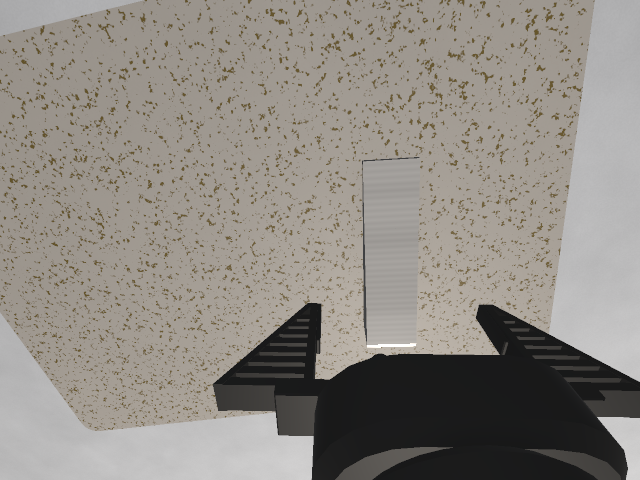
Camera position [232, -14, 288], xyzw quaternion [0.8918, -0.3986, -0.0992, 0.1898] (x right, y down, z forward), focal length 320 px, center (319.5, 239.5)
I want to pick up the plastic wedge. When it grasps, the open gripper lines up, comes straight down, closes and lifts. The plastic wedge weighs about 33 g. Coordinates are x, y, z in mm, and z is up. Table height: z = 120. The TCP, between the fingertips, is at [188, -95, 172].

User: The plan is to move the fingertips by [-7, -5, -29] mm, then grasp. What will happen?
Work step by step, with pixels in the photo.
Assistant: Open fingertips: [320, 289] and [448, 289]
Their height above the table: 23 mm
Way in: clear.
Between the pads: nothing. They close 8 mm short of it.
Answer: The fingers miss it, and close on air.
